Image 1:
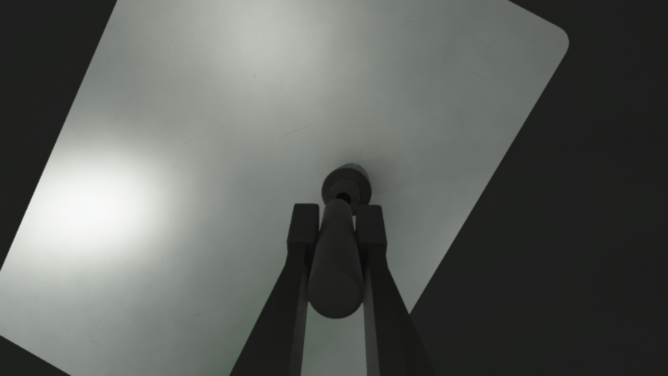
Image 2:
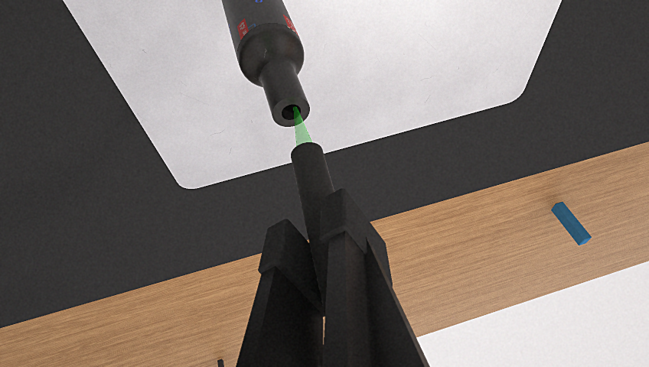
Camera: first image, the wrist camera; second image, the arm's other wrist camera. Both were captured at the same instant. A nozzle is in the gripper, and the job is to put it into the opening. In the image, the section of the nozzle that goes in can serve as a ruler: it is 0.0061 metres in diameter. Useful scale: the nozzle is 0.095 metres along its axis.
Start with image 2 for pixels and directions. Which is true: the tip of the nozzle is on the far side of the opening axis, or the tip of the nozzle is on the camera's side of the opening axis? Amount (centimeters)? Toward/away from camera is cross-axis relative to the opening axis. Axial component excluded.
camera's side, 0.15 cm
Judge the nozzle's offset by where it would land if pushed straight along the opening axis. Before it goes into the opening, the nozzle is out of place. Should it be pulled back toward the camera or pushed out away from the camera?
Pushed out
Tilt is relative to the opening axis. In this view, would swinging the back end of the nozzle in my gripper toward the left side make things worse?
Yes
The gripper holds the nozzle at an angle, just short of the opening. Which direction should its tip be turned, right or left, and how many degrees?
Left, 4 degrees
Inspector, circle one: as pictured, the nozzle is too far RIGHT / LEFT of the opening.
Right
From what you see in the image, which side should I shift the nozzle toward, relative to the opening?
The left
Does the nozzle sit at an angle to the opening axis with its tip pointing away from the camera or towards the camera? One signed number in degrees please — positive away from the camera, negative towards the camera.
1
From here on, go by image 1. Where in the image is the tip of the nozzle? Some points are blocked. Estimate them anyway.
(337, 202)
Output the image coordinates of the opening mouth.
(343, 200)
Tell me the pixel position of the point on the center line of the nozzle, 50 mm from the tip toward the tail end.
(337, 230)
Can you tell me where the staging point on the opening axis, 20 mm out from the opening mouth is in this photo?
(340, 207)
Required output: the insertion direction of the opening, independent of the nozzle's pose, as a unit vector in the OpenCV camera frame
[0.08, -0.09, 0.99]
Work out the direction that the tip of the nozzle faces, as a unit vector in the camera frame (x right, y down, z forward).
[0.01, -0.13, 0.99]
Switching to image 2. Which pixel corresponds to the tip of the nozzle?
(295, 107)
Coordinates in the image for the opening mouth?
(291, 112)
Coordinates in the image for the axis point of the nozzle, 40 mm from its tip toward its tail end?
(318, 198)
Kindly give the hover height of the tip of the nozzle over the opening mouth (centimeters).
0.02 cm
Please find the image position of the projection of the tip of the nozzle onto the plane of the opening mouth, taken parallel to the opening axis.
(295, 107)
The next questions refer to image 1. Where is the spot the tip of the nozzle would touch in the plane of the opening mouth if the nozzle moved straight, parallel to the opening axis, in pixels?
(337, 201)
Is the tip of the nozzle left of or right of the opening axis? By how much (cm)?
left, 0.23 cm
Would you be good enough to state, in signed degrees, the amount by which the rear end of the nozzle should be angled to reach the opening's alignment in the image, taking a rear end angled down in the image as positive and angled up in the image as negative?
-2°
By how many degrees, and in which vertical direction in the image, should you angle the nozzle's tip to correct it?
2° down
